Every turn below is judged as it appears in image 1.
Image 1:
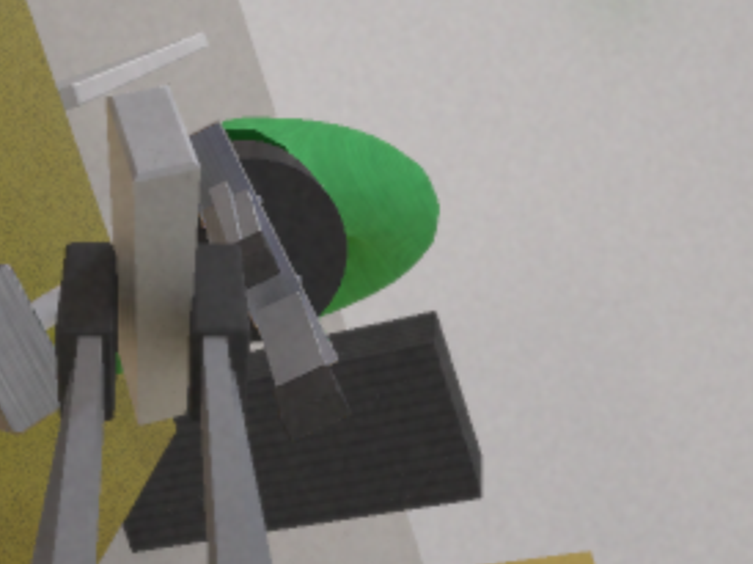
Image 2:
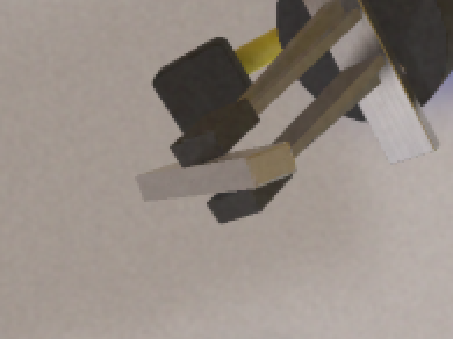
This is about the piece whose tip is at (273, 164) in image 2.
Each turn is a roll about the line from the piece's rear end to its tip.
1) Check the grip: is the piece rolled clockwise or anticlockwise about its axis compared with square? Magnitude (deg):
anticlockwise, 15°
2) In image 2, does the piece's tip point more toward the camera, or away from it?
toward
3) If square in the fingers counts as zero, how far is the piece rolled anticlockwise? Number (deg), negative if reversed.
15
